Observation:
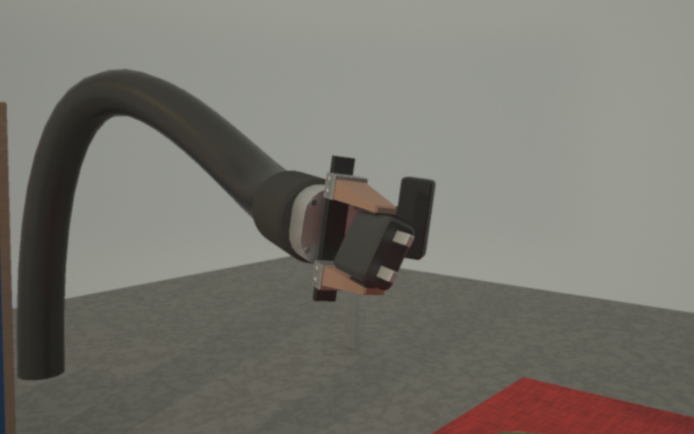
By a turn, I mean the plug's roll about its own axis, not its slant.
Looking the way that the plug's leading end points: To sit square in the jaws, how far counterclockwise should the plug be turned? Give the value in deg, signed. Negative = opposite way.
-19
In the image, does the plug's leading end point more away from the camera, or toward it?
Toward
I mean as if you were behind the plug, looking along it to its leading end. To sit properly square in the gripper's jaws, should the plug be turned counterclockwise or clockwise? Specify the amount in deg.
Clockwise, 19 degrees
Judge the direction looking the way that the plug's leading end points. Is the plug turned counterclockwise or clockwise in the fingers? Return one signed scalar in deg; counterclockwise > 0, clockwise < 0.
19
